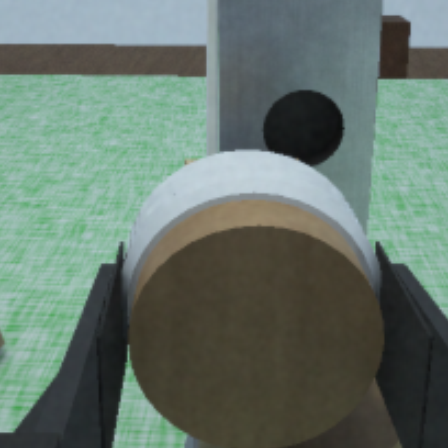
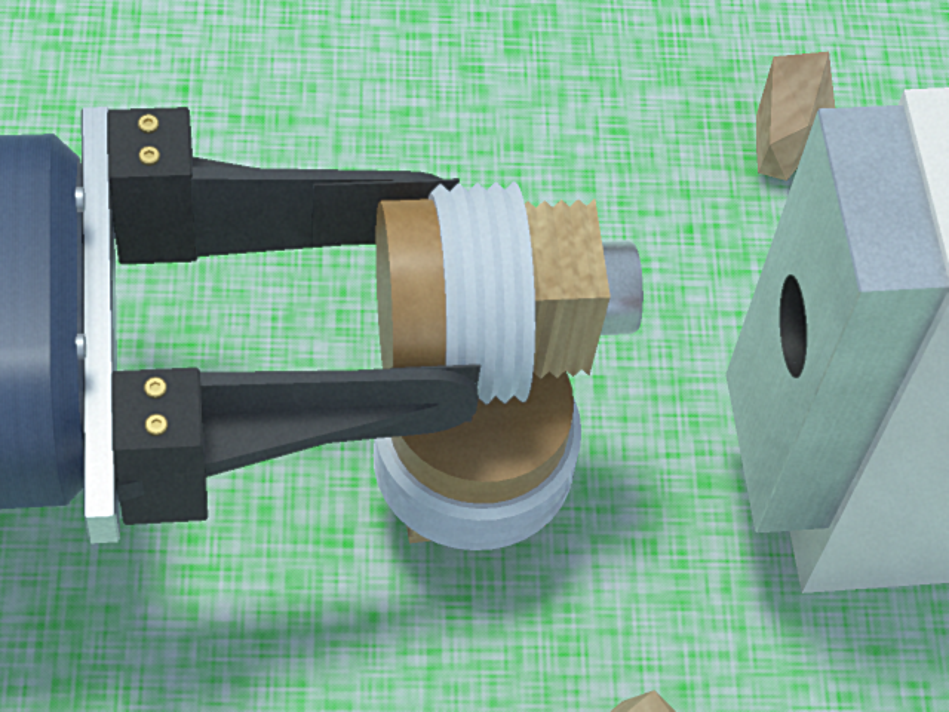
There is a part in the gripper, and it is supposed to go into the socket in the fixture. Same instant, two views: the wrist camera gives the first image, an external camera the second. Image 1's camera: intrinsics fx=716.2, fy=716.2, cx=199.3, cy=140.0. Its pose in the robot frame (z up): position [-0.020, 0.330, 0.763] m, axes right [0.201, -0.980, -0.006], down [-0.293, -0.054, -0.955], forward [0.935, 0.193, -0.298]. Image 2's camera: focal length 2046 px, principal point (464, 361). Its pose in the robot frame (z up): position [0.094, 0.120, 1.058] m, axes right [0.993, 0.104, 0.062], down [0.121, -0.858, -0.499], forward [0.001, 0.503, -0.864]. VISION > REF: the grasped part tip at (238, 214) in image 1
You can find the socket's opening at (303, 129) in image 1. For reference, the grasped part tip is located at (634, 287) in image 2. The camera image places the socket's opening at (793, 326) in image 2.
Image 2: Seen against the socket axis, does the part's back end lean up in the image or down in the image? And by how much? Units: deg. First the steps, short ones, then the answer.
Tip at (634, 287)
50 mm back along its center line: (394, 297)
If it were straight, that would be at (394, 300)
The difference has a component of 2.5 px up in the image
At about 4.87 px/mm, that's 2.5 / 4.87 = 0.5 mm
Its back end leans asin(0.5 / 50) = 1° that way, so its tip points down in the image
So: Up, 1°
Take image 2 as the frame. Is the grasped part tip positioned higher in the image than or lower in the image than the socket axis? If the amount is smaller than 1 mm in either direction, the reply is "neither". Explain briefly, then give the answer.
Tip at (634, 287), socket at (793, 326)
Gap along the axis ≈ 28.2 mm
Pushed straight in, it lands at (766, 280)
Its miss has a component of 47.6 px up in the image
Scale that way ≈ 4.88 px/mm
Offset = 47.6 / 4.88 = 9.8 mm
So: Higher
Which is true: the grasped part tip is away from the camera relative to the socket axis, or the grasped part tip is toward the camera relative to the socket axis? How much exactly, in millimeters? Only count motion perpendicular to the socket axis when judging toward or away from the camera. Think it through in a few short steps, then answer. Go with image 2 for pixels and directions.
Image 2: tip at (634, 287), socket at (793, 326)
Image 1: tip at (238, 214), socket at (303, 129)
Let g be the gap along the axis, d the offset away from image 2's camera, and s the offset downward in image 2
s ≈ -9.8 mm
In image 2 it looks 32.2 mm out along the axis: 0.97 g + 0.26 d = 32.2
In image 1 it looks -21.4 mm across the axis (right is positive): -0.85 d + 0.53 s = -21.4
Solving: g = 28.1 mm, d = 19.1 mm
So: Away, 19.1 mm
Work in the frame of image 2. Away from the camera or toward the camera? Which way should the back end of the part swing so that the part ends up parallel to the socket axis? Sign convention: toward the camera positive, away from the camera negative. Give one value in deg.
-1
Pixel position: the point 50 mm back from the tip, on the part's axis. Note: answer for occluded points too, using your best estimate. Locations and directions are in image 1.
(254, 336)
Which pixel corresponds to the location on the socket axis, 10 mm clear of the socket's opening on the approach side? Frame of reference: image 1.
(309, 141)
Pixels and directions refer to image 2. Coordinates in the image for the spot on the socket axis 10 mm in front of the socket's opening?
(744, 329)
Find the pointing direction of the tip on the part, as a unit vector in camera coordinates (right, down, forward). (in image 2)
[0.99, -0.05, 0.11]
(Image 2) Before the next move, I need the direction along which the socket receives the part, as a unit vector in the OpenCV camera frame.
[0.99, -0.06, 0.10]
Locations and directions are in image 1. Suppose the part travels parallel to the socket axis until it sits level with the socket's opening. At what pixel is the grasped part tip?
(232, 172)
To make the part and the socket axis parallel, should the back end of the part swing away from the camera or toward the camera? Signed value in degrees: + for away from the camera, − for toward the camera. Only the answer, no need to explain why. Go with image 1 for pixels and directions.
+1
